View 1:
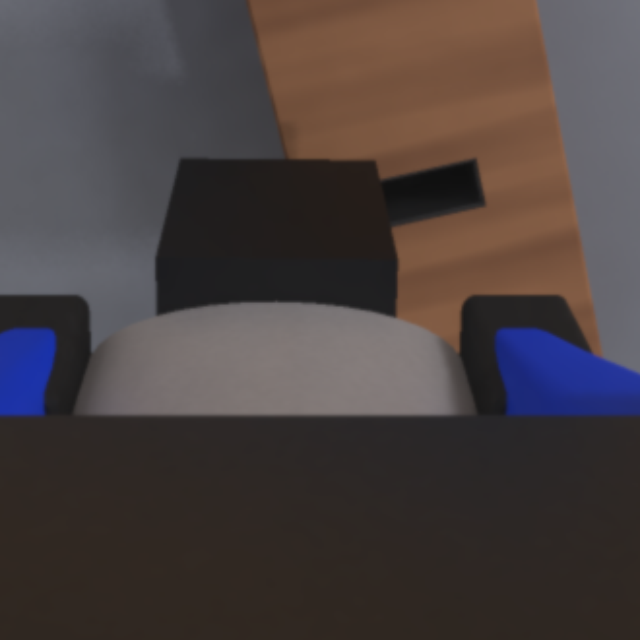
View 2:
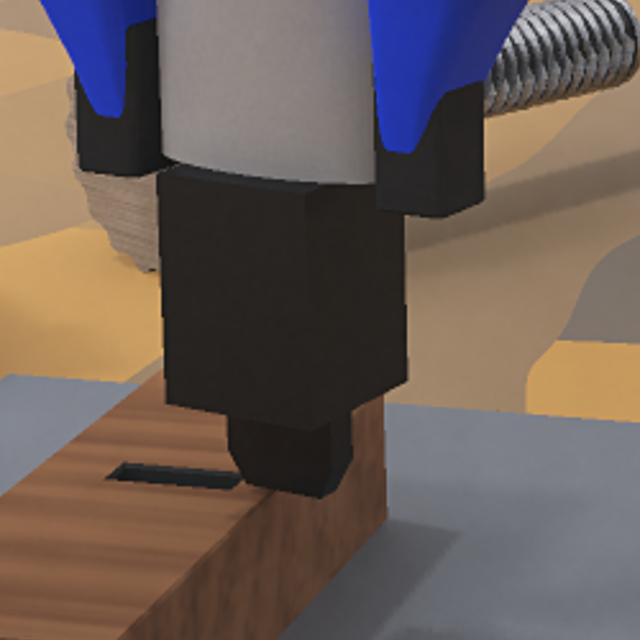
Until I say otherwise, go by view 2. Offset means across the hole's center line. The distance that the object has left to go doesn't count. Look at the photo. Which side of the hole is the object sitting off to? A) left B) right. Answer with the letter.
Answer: B
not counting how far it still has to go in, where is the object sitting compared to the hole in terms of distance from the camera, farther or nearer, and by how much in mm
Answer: nearer, 8.1 mm
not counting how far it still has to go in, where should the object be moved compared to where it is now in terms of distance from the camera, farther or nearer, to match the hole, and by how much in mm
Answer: farther, 8.1 mm
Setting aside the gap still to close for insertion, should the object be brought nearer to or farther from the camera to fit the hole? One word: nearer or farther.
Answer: farther
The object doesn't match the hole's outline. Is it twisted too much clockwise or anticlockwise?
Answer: clockwise
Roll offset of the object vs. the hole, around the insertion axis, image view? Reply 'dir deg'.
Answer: cw 13.9
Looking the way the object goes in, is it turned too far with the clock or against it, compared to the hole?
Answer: With it
